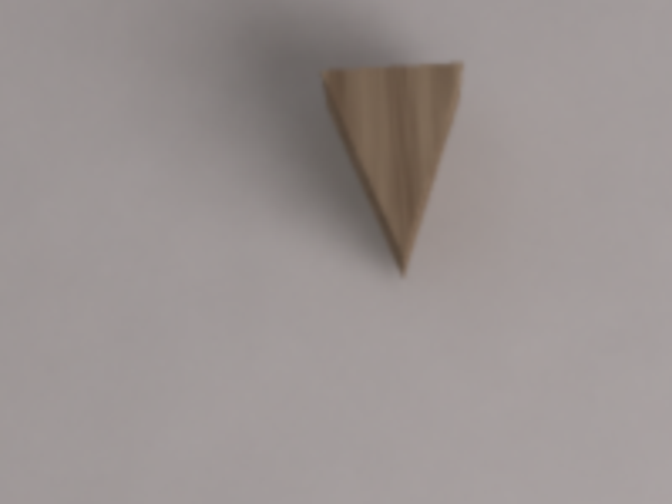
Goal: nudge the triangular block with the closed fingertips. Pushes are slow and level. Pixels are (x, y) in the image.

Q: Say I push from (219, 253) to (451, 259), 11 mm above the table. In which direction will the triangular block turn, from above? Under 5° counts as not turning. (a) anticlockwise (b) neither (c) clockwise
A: a
